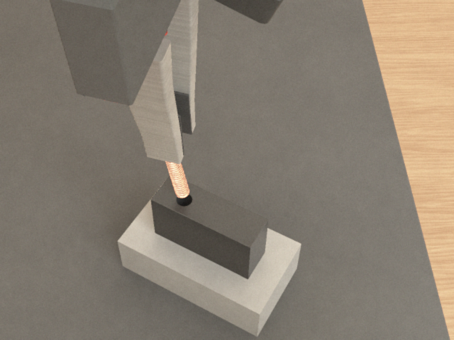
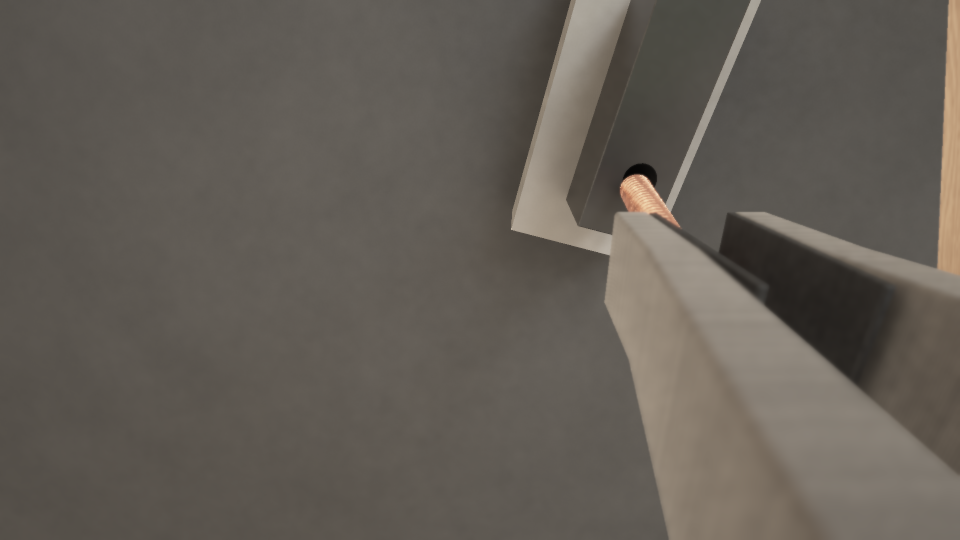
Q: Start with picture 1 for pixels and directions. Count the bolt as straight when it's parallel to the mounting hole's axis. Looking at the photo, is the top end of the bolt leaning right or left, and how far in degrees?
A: Left, 9°

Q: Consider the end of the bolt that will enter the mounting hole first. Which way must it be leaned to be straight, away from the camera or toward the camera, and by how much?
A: Away from the camera, 4°

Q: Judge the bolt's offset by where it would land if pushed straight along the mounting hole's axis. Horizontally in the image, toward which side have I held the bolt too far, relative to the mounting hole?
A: The left.

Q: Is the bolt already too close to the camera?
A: No

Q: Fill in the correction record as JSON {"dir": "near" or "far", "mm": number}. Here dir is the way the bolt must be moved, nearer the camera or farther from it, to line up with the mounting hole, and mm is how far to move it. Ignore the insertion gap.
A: {"dir": "near", "mm": 3}

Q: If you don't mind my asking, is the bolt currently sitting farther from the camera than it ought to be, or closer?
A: farther
